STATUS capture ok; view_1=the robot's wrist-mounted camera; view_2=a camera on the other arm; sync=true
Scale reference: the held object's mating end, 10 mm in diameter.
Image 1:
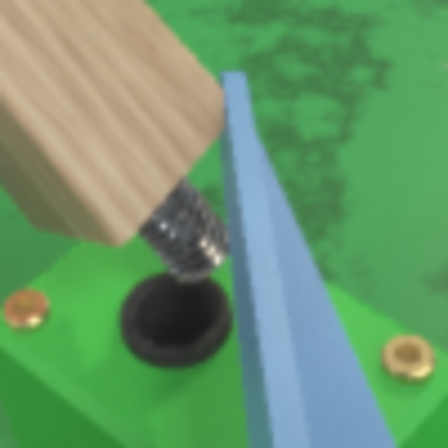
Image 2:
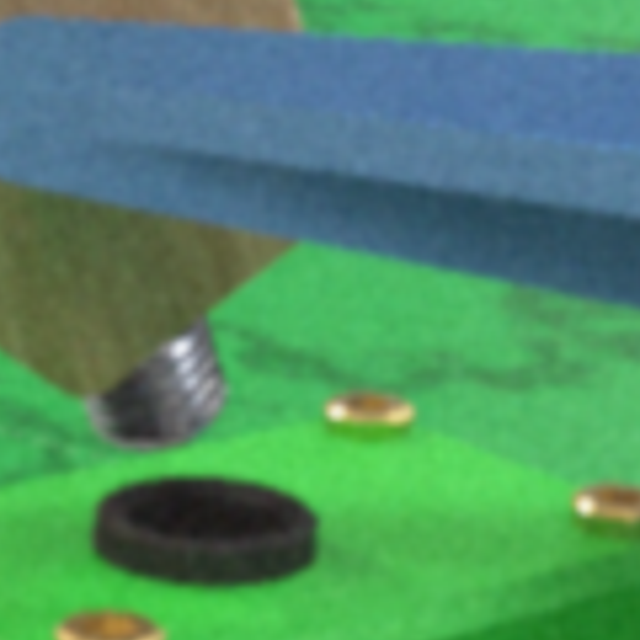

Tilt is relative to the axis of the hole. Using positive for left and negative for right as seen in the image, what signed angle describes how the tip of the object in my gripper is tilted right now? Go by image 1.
-26°
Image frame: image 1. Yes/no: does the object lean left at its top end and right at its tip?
yes
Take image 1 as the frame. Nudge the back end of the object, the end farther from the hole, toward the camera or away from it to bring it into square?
Toward the camera
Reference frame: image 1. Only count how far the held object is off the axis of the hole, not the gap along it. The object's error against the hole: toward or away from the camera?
Away
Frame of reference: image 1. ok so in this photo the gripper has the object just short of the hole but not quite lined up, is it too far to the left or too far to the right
too far to the right
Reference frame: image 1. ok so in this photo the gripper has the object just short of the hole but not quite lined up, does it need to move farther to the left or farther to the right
farther to the left
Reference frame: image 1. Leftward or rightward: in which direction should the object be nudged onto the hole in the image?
Leftward
